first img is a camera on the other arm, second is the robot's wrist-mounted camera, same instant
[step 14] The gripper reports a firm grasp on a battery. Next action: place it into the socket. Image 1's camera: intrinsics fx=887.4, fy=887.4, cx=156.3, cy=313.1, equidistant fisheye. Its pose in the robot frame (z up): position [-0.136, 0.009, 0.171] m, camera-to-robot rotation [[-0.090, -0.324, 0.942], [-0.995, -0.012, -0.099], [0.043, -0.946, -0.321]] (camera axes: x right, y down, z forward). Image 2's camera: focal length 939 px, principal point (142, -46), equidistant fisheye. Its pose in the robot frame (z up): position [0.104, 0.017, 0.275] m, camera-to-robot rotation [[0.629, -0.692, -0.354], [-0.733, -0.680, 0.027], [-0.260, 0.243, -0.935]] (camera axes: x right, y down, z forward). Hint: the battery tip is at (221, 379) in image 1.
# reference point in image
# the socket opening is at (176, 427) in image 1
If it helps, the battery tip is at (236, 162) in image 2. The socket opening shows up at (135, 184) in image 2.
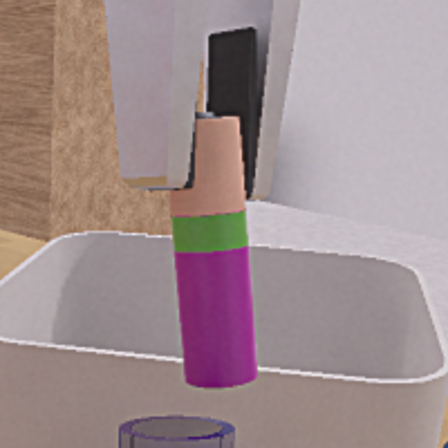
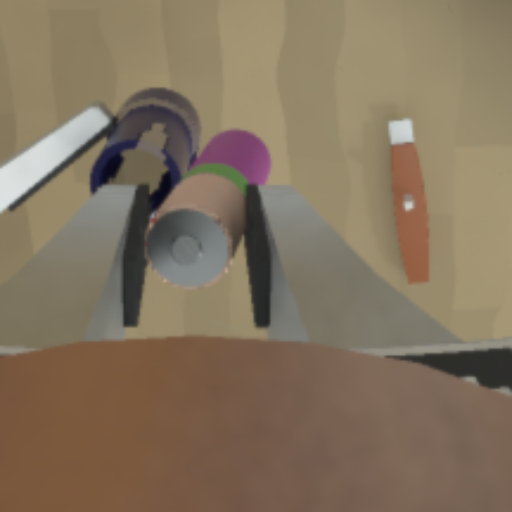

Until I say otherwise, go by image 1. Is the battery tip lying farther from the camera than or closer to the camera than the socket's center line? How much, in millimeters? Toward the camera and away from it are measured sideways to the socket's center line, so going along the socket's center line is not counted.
21 mm farther
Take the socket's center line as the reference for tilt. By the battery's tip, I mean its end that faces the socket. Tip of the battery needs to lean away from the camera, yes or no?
No
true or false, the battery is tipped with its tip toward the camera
false
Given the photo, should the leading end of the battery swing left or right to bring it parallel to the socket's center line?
left
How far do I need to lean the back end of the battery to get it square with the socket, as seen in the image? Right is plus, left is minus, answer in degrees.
5.0°
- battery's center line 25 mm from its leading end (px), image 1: (211, 251)
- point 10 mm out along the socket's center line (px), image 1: (177, 370)
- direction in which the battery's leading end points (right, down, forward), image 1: [0.09, 0.98, 0.19]
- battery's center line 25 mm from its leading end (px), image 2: (215, 199)
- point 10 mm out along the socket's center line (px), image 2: (129, 198)
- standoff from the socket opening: 5 mm
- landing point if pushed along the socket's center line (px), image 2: (237, 155)
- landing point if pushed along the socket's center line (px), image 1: (221, 405)
